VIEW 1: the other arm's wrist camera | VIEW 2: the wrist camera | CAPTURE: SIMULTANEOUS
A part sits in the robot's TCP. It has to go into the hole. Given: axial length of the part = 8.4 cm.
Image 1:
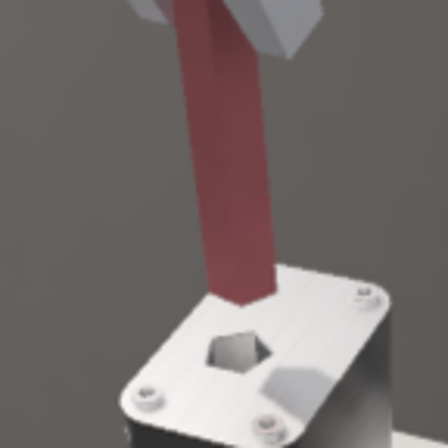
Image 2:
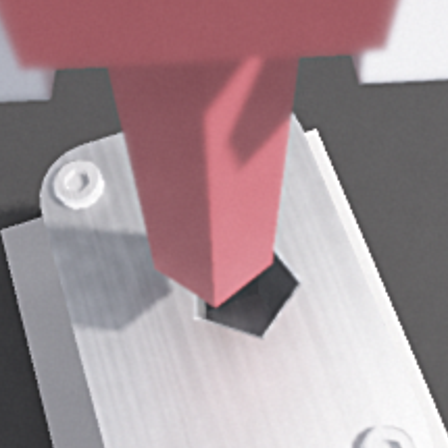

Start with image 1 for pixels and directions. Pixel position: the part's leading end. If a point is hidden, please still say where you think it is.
(245, 289)

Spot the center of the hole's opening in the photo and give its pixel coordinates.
(237, 352)

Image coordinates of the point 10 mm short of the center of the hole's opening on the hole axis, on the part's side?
(233, 308)

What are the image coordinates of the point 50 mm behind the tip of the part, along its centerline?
(216, 18)

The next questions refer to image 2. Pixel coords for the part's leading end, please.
(212, 248)

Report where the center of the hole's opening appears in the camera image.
(242, 282)

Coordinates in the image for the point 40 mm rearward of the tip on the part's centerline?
(203, 75)

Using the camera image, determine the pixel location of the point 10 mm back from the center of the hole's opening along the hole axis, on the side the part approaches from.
(241, 256)

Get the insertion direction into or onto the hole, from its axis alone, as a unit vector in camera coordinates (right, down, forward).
[0.06, 0.46, 0.89]

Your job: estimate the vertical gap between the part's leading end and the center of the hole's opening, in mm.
15.1 mm

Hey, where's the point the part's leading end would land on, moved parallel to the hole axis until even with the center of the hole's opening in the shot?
(217, 288)

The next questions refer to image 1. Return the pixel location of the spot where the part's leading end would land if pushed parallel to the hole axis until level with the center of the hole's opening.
(251, 356)

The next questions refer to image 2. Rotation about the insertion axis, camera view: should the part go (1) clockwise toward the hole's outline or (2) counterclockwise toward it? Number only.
2

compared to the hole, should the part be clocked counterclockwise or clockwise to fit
counterclockwise

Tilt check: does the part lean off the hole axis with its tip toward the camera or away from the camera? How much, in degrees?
away, 1 degree

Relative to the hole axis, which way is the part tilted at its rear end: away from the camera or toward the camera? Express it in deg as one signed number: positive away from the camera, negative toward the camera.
-1

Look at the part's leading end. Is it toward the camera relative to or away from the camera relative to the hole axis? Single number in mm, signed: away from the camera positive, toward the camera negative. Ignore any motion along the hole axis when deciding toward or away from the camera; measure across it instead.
-0.5

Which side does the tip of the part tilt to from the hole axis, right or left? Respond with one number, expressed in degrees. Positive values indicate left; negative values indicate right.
1

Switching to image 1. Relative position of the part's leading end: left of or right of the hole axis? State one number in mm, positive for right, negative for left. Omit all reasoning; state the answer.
2.6

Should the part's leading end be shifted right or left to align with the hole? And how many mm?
left, 2.6 mm
